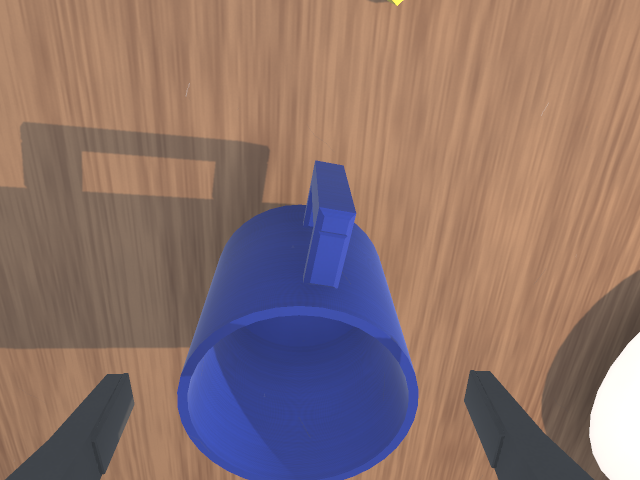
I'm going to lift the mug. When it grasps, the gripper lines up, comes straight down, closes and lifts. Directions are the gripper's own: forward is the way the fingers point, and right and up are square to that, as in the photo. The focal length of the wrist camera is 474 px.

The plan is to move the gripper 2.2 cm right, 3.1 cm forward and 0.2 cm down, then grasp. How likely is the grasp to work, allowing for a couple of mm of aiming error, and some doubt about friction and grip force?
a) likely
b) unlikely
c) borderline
b

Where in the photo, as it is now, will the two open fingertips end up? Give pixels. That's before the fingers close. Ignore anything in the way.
(222, 330) and (499, 329)

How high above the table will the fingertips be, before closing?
6.8 cm

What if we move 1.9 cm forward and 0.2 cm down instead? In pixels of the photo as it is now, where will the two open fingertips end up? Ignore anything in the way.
(151, 352) and (448, 351)
